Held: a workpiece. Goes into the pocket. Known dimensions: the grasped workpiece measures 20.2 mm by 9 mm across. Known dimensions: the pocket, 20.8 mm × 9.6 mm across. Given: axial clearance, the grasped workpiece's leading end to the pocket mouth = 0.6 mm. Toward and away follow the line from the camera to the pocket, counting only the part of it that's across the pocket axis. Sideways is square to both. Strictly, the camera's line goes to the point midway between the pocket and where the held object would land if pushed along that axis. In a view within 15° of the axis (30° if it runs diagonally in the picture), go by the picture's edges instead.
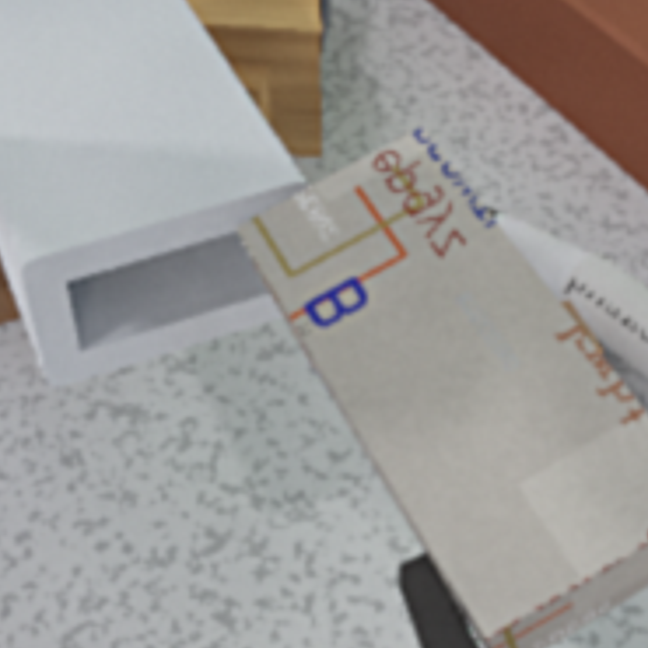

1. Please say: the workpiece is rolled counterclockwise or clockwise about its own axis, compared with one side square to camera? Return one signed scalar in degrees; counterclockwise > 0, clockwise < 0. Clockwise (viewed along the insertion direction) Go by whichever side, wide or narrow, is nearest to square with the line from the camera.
-9

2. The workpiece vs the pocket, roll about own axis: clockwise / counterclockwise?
Counterclockwise

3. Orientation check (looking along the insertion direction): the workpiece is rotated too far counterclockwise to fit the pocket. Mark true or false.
True

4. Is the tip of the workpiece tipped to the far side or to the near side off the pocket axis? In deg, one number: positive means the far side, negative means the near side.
-4

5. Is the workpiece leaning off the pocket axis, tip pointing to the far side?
No
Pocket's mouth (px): [175, 287]
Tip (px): [339, 204]
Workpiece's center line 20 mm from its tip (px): [437, 347]
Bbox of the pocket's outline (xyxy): [65, 220, 276, 352]
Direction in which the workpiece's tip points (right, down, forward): [-0.43, -0.63, 0.65]
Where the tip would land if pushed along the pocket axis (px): [337, 201]
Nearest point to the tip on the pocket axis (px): [177, 290]
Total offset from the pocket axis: 17.8 mm
